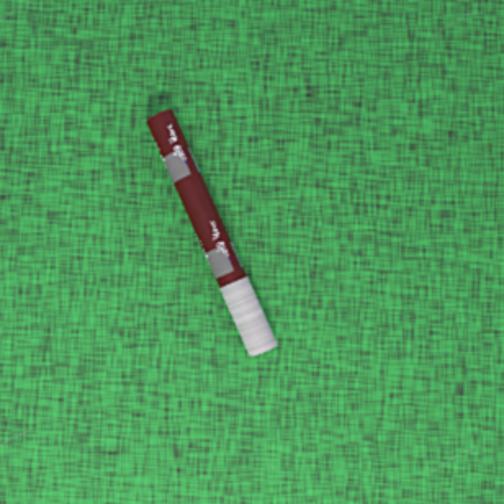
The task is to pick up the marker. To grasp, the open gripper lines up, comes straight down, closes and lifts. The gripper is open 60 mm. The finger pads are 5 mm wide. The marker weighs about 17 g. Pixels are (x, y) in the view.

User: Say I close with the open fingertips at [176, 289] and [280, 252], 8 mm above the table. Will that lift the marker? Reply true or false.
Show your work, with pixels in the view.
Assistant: Way in: clear.
The fingers overlap it by 9 mm from their tips.
Width at the pads: 16 mm
Once gripped, the pads press on it head-on.
Weight: about 17 g
Center of mass: [211, 232], 23 mm horizontally from the middle of where it's gripped
The pads can hold that.
Answer: true
